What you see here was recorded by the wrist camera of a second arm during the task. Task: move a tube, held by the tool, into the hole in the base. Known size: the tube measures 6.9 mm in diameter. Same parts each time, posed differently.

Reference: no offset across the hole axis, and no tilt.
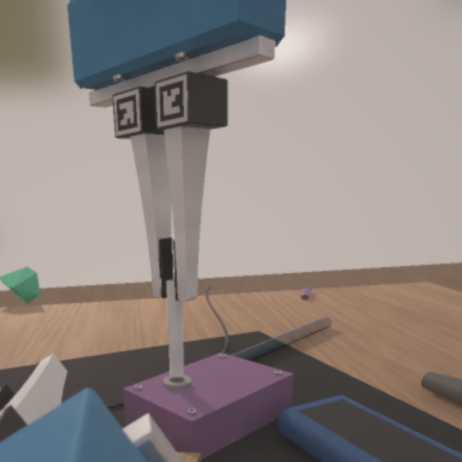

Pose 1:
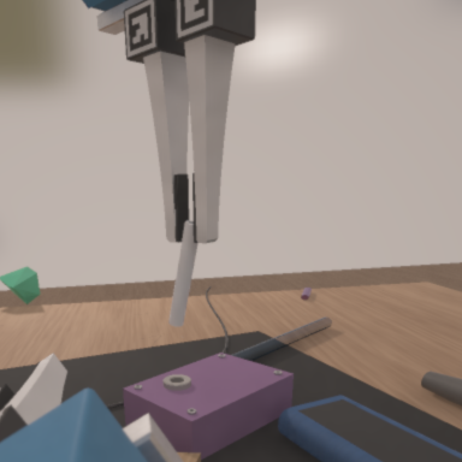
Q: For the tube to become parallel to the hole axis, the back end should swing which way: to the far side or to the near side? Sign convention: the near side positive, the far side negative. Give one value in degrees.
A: -9
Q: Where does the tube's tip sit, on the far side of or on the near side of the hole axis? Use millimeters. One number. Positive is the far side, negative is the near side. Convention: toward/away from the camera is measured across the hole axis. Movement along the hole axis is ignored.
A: -3.6
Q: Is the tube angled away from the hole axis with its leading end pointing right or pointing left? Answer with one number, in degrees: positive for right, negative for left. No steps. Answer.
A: -11
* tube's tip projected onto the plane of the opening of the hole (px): [177, 382]

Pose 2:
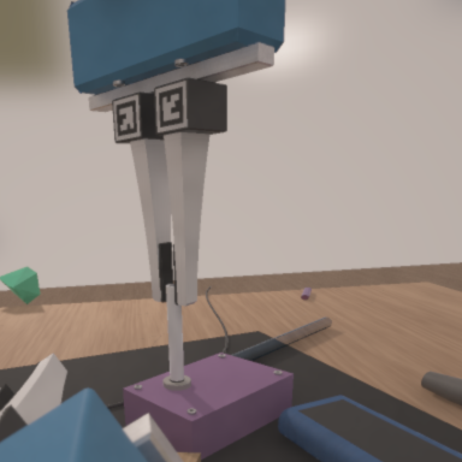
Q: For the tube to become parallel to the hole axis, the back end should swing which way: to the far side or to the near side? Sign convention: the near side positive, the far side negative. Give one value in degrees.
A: 0
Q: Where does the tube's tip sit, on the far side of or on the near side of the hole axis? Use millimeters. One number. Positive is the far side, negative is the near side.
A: -0.1
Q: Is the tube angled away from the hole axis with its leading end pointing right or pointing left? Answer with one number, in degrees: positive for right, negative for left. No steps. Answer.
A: 0
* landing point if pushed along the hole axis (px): [177, 379]
